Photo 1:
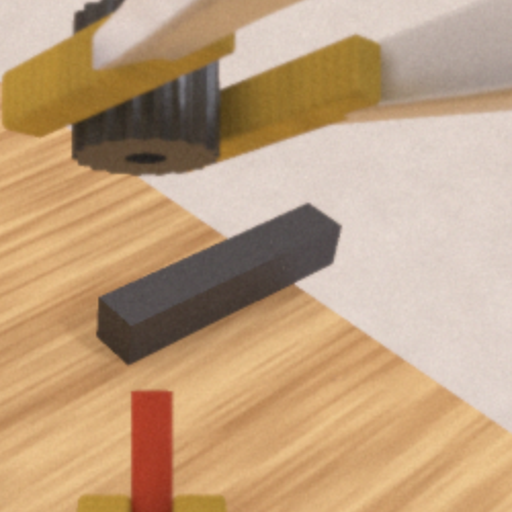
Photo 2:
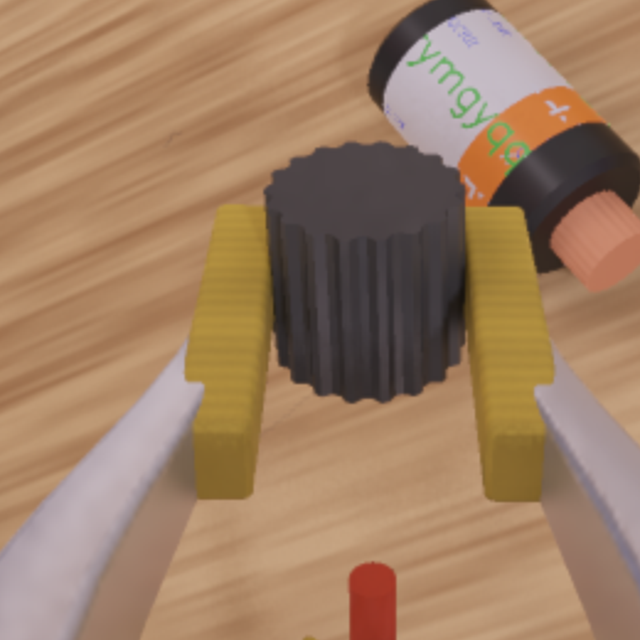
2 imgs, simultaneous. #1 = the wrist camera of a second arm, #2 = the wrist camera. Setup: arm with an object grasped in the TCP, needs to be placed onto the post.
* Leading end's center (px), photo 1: [145, 158]
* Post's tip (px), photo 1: [152, 391]
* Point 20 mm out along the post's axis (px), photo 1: [152, 232]
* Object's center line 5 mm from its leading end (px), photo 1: [145, 119]
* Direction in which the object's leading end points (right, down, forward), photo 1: [0.00, 1.00, -0.04]
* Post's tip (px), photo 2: [372, 579]
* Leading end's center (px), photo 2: [369, 343]
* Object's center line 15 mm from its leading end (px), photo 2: [365, 212]
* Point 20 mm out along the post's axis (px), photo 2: [370, 429]
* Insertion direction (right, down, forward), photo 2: [0.01, 0.90, 0.43]
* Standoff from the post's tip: 29.7 mm
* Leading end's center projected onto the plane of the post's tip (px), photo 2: [372, 571]
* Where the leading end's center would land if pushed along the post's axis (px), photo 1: [145, 392]

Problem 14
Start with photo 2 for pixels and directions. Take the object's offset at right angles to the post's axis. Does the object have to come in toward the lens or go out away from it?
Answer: in

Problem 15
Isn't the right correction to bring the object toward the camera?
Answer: Yes

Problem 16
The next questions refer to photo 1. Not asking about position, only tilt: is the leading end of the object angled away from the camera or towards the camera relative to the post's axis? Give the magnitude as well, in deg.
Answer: Away, 1 degree

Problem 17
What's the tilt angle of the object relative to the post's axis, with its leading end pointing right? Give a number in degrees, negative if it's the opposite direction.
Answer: 0
